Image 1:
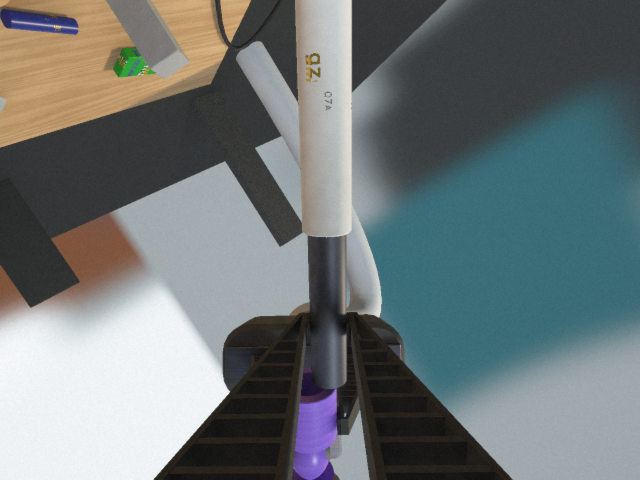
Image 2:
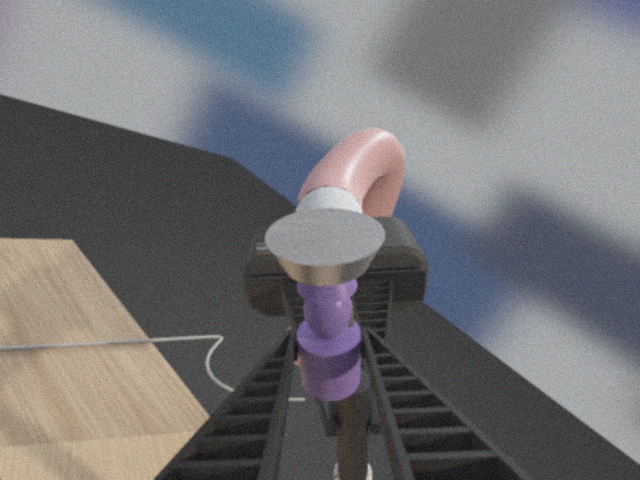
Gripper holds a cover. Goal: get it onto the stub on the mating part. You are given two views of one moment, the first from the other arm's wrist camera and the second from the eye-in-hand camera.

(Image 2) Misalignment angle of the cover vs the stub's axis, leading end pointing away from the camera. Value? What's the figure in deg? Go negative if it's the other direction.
1
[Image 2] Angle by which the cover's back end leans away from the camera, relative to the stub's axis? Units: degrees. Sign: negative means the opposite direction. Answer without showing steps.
-1
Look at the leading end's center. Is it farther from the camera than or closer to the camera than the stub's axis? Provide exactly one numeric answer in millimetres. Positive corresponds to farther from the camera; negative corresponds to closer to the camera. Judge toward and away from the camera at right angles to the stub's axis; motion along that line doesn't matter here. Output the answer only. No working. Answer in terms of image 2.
-1
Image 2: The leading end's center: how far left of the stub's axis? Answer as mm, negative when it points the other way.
8
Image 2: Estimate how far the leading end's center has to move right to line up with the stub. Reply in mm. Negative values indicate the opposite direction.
8
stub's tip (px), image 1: [329, 378]
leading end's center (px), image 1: [307, 383]
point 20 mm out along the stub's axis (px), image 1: [329, 422]
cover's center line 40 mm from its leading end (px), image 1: [310, 466]
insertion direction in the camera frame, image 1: [-0.02, -0.97, -0.25]
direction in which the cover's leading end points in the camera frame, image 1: [-0.02, -0.96, -0.27]
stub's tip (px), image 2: [352, 379]
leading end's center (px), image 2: [330, 376]
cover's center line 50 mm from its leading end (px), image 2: [326, 268]
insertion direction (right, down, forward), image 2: [0.04, 0.88, 0.47]
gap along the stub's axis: 2 mm
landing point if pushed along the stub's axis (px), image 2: [330, 381]
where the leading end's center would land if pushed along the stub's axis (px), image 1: [307, 378]
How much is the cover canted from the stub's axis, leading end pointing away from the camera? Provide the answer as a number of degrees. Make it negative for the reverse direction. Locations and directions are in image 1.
-1
